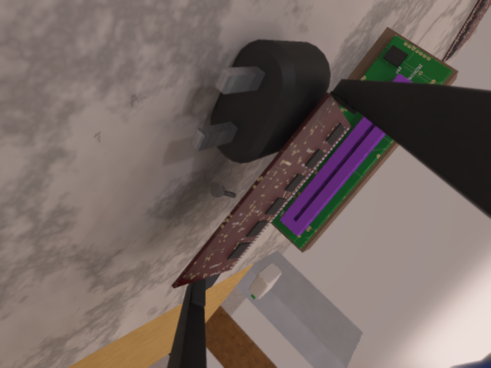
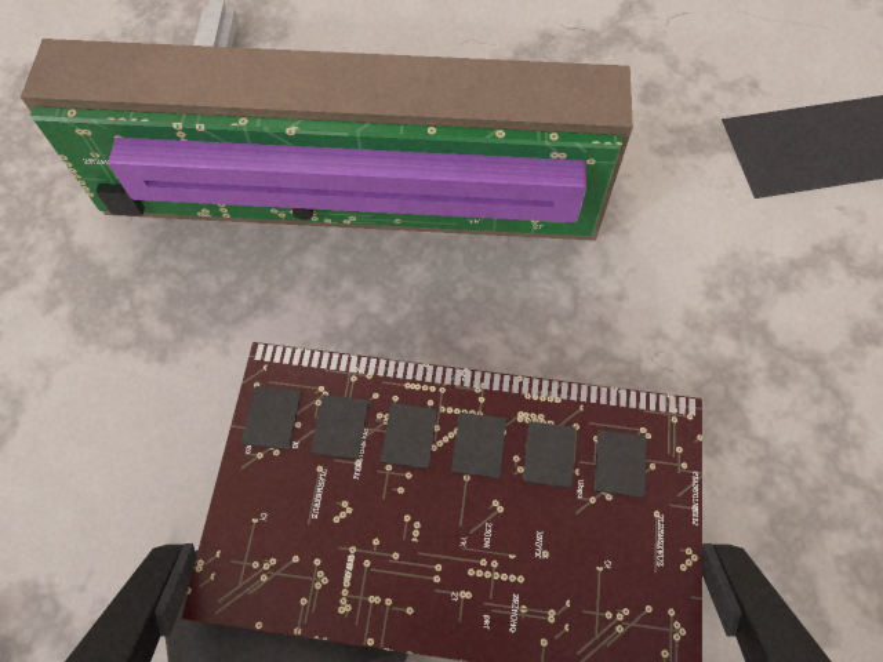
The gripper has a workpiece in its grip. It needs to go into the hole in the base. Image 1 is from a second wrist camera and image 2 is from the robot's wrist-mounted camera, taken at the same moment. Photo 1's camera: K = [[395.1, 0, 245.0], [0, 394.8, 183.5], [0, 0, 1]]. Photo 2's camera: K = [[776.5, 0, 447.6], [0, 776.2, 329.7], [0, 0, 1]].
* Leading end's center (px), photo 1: [287, 200]
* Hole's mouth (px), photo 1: [345, 158]
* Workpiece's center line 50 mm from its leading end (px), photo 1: [251, 196]
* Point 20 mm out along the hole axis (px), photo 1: [338, 156]
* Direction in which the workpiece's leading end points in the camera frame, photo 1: [0.38, 0.07, 0.92]
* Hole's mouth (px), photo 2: [348, 193]
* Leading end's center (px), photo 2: [473, 370]
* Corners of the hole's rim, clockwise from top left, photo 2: [149, 180], [548, 200], [547, 207], [153, 186]
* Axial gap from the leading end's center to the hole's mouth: 41.5 mm
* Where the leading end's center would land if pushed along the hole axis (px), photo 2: [482, 204]
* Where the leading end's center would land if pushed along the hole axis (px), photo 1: [309, 198]
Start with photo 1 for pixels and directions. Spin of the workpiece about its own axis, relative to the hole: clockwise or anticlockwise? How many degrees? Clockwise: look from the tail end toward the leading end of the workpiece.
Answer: 0 deg
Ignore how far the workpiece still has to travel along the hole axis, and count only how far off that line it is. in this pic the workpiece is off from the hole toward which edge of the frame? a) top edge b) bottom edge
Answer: b
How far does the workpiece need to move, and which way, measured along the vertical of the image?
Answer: 22.8 mm toward the top
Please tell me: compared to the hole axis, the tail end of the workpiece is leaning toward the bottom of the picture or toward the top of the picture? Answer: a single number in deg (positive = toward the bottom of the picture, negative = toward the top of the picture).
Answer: -4
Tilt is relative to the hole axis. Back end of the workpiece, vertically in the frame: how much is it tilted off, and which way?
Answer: 4°, up
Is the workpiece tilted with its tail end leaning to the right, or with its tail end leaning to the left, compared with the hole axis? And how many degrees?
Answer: Right, 2 deg
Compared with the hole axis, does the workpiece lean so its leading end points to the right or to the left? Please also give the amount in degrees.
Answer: Left, 2 deg
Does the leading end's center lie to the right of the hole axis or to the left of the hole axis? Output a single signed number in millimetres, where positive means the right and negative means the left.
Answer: -20.9
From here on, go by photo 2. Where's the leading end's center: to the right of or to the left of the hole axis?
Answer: Right
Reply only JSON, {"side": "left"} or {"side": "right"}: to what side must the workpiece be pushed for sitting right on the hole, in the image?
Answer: {"side": "left"}
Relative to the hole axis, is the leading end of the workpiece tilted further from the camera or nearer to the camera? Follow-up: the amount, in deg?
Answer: Nearer, 1 deg
